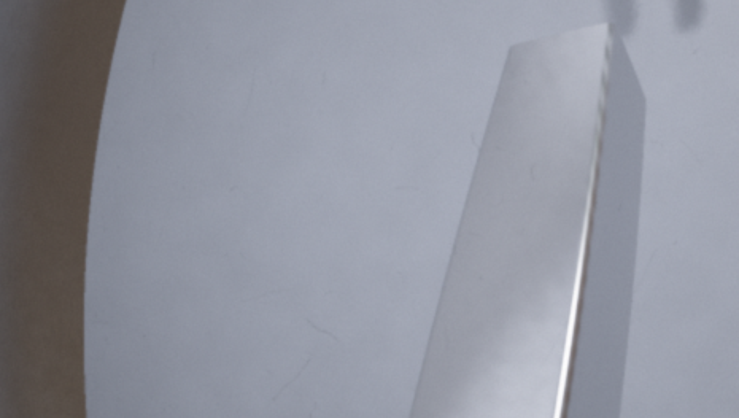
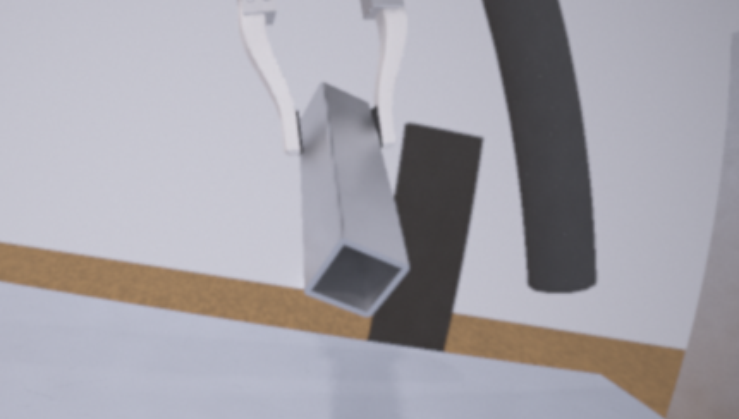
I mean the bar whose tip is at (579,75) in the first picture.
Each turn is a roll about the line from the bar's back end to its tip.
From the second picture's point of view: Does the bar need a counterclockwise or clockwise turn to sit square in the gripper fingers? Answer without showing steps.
Counterclockwise
